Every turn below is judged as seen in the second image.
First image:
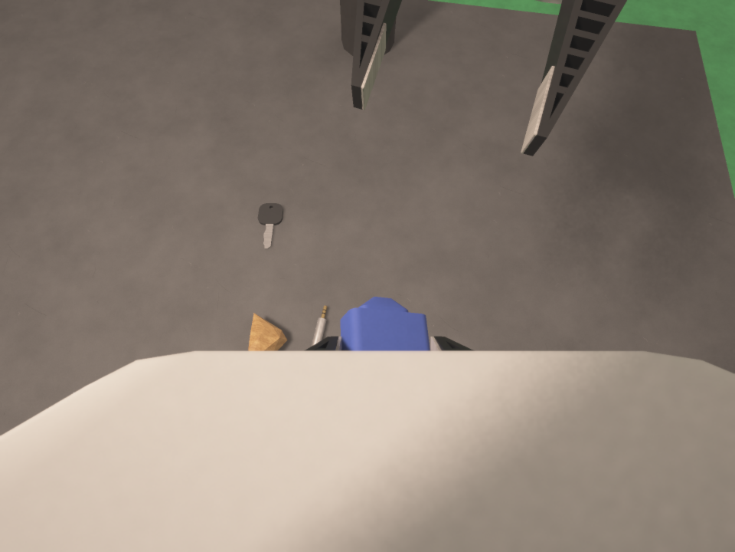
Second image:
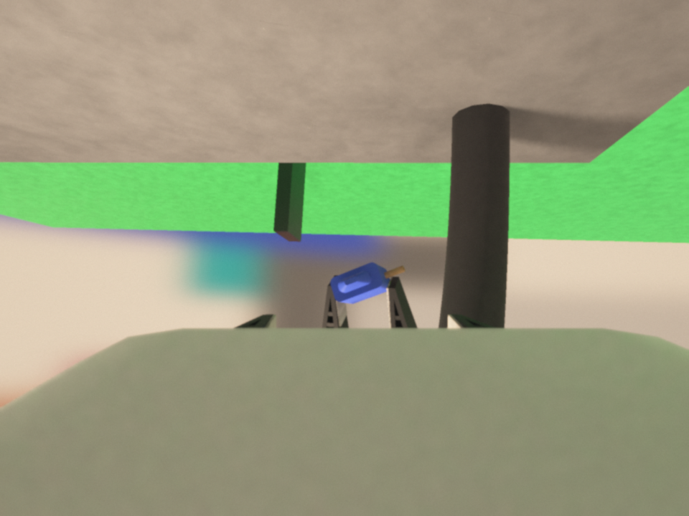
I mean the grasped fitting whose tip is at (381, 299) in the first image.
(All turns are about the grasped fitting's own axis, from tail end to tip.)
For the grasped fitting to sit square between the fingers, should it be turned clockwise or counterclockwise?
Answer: Clockwise

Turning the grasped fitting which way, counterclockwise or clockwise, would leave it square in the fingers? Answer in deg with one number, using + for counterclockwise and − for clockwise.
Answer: -22
